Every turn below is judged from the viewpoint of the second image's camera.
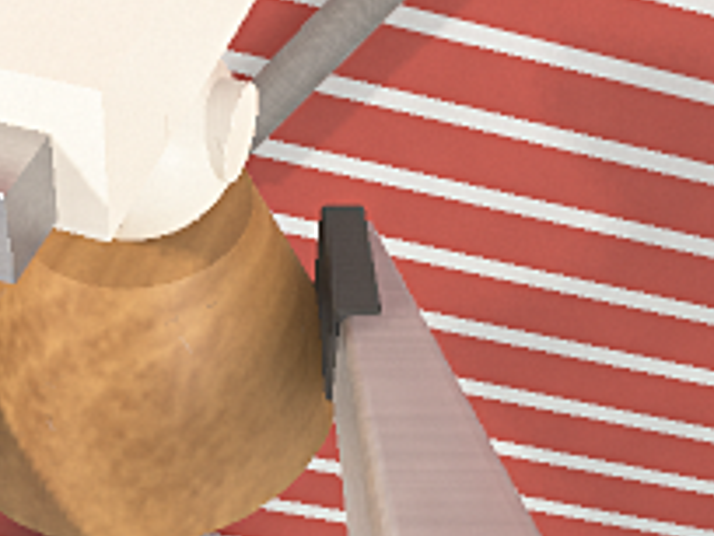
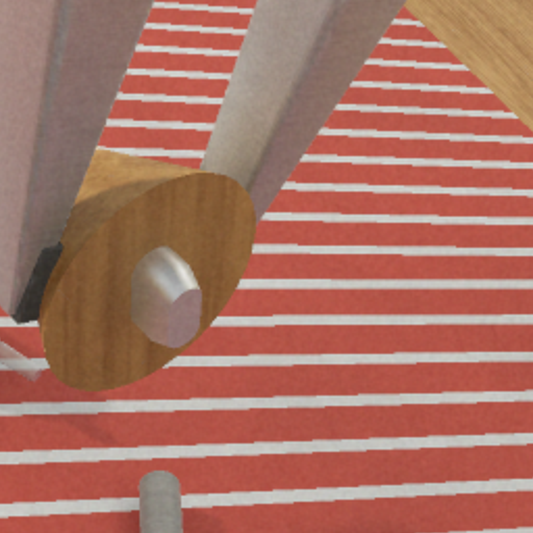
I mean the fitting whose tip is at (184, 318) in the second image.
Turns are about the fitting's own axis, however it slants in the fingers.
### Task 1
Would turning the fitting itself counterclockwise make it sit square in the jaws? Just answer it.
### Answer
no
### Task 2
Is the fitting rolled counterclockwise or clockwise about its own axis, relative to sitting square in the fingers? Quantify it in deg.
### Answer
20° counterclockwise
